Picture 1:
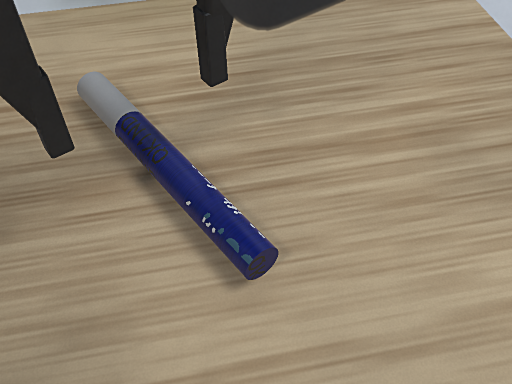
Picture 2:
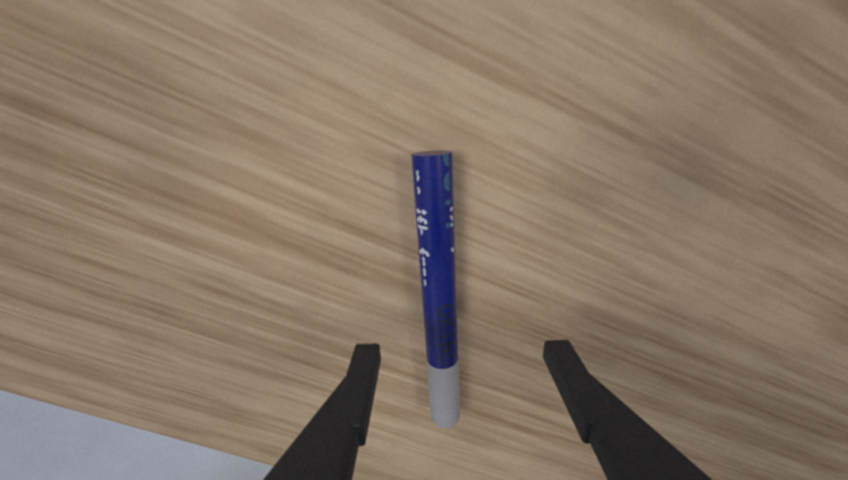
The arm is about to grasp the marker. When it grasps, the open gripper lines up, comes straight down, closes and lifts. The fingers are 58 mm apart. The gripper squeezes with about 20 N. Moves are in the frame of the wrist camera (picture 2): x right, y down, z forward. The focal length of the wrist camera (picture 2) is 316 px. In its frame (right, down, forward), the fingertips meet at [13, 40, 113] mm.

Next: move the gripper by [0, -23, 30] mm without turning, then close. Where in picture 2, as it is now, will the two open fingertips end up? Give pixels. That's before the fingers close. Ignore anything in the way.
[390, 278] and [518, 275]

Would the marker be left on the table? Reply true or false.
false
